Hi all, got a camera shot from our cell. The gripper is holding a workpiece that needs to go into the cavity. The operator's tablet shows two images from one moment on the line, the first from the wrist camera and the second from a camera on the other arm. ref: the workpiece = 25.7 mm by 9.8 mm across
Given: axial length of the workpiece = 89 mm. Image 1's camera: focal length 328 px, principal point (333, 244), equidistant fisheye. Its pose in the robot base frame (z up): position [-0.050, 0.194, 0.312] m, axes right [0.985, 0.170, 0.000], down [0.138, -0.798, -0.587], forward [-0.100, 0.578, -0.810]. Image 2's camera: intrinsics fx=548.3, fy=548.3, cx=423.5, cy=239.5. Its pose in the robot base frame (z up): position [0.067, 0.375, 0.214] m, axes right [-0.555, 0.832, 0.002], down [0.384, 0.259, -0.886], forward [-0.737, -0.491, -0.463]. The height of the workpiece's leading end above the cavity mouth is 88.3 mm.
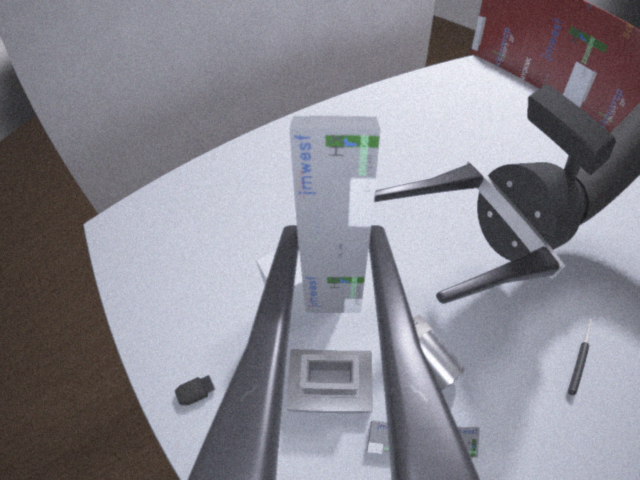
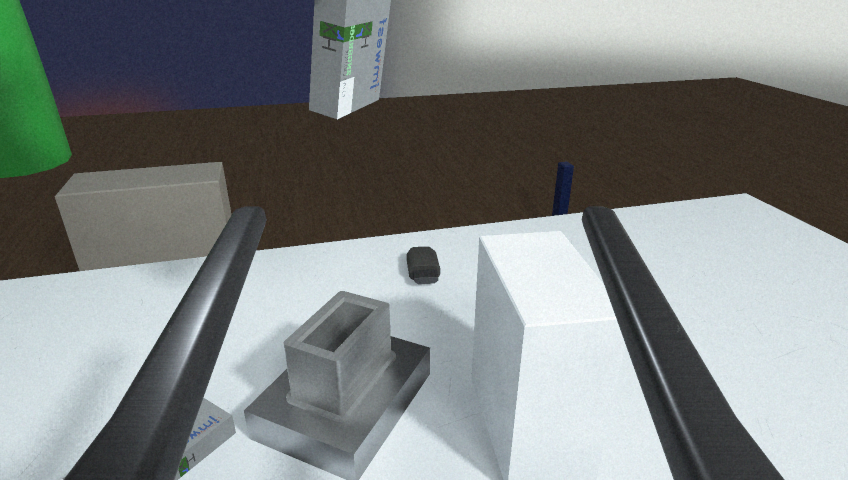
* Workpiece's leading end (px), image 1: (333, 304)
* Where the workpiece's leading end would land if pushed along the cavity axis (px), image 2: (360, 333)
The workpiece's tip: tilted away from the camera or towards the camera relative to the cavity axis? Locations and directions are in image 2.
Away
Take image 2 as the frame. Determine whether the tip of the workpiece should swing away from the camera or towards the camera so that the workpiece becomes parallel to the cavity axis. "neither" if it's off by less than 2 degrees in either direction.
Towards
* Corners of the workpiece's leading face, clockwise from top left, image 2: (308, 110), (353, 91), (378, 99), (337, 119)
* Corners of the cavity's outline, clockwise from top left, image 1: (308, 361), (351, 362), (351, 381), (307, 380)
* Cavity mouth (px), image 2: (339, 322)
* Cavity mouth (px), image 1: (329, 371)
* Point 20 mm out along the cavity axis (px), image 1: (329, 364)
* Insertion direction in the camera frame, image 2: [0.00, 0.89, 0.46]
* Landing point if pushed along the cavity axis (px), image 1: (333, 356)
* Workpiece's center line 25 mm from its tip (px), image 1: (333, 269)
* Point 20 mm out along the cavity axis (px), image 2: (335, 279)
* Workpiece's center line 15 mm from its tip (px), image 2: (350, 56)
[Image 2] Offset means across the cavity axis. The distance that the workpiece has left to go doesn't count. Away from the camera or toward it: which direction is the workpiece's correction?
Away from the camera.
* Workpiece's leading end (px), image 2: (345, 104)
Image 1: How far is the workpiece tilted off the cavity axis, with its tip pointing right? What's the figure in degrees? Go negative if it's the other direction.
-1
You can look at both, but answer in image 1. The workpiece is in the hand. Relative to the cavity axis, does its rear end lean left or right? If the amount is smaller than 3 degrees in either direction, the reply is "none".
none
